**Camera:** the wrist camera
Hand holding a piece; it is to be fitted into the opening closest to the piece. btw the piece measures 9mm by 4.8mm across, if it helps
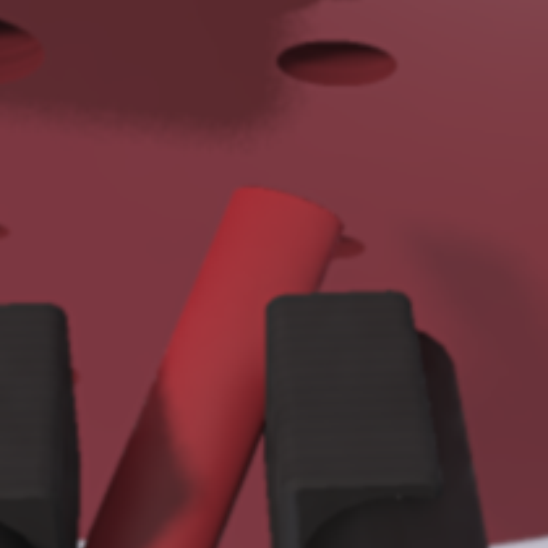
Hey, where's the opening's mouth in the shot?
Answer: (336, 63)
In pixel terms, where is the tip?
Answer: (289, 208)
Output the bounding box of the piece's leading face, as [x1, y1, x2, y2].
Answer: [235, 184, 344, 230]
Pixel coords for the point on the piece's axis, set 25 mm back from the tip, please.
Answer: (170, 497)
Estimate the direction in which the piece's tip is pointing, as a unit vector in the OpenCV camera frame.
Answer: [0.36, -0.85, 0.38]
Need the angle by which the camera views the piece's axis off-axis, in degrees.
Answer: 62°
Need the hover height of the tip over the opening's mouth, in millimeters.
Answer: 14.6 mm
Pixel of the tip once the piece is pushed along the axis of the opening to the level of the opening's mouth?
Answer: (299, 63)
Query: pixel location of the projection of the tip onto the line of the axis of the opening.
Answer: (328, 208)
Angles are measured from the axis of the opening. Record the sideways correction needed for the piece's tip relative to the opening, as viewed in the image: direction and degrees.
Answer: Left, 16°
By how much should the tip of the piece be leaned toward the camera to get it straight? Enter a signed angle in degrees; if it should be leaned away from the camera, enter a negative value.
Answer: -8°
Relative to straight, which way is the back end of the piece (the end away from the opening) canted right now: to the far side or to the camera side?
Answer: Far side
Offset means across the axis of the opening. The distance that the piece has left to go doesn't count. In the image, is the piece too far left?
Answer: Yes
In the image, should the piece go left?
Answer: No
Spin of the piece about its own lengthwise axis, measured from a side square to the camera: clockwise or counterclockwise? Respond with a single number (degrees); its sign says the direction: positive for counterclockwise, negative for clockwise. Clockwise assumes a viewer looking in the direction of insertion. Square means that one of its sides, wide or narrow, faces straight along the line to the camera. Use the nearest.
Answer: 11
